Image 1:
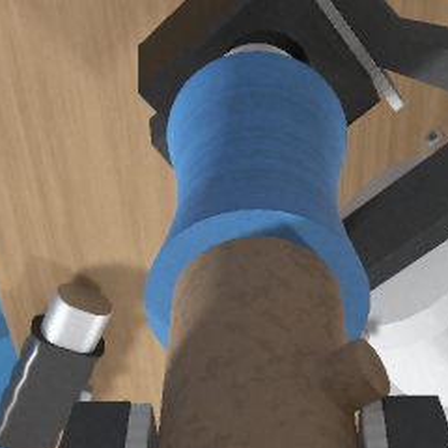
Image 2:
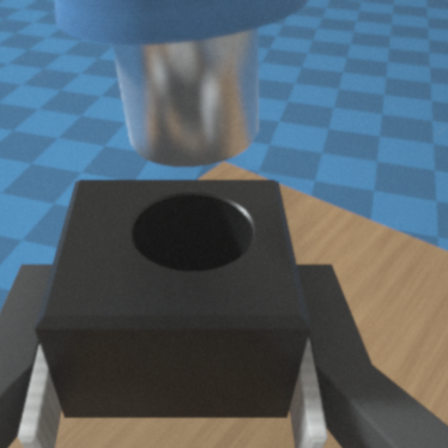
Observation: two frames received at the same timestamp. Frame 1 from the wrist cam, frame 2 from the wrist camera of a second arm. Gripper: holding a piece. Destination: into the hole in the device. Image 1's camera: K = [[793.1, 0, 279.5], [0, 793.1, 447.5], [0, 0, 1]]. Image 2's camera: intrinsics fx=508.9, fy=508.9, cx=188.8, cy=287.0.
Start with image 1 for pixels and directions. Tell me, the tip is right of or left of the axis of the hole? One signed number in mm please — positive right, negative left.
-1.7

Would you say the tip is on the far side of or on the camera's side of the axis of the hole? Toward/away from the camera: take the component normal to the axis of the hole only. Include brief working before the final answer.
Image 1: tip at (257, 93), hole at (265, 82)
Image 2: tip at (194, 136), hole at (192, 228)
Let g be the gap along the axis, d the offset away from image 1's camera, and s the offset to the right in image 1
s ≈ -1.7 mm
In image 1 it looks 1.2 mm out along the axis: 0.42 g + 0.91 d + 0.01 s = 1.2
In image 2 it looks 11.6 mm out along the axis: 0.78 g - 0.56 d - 0.27 s = 11.6
Solving: g = 11.4 mm, d = -3.9 mm
=> Camera's side

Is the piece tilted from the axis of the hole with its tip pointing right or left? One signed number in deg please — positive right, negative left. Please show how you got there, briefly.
Tip at (257, 93)
50 mm back along its center line: (257, 292)
If it were straight, that would be at (299, 282)
The difference has a component of 42.5 px left
At about 8.3 px/mm, that's 42.5 / 8.3 = 5.1 mm
Its tail end leans asin(5.1 / 50) = 6° that way, so its tip points right
=> 6
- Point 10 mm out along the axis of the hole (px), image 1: (272, 109)
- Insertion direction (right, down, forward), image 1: [-0.12, -0.75, 0.65]
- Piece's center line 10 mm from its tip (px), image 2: (186, 53)
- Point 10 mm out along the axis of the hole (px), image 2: (192, 164)
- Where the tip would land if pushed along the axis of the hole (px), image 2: (193, 209)
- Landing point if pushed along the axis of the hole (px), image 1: (250, 62)

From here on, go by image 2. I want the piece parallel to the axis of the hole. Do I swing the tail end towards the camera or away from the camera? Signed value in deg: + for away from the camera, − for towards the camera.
-2

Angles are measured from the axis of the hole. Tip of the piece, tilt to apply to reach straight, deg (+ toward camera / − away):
-2°

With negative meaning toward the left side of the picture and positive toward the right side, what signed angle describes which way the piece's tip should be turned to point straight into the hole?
-5°
